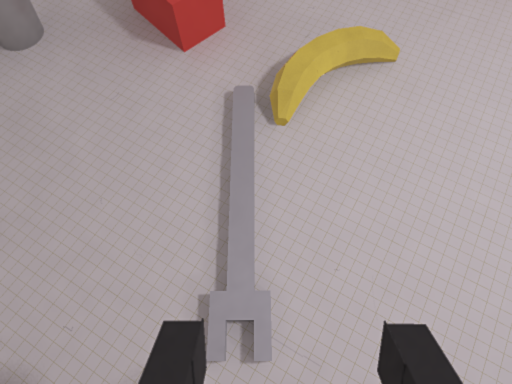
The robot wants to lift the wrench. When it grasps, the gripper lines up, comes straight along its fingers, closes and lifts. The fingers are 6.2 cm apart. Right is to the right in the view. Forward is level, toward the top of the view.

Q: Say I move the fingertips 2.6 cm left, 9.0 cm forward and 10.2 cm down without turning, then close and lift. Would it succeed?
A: Yes

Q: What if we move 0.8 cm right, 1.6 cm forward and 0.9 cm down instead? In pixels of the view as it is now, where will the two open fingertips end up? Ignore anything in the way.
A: (231, 300) and (387, 302)

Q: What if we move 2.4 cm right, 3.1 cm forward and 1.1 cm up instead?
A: (271, 250) and (443, 252)

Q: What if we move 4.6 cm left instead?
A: (77, 343) and (249, 346)
